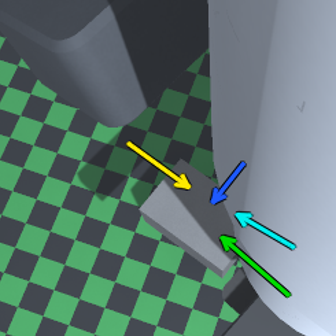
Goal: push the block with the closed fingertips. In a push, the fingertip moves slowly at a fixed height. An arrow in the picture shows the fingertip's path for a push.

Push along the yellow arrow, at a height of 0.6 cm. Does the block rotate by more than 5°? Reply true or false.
true
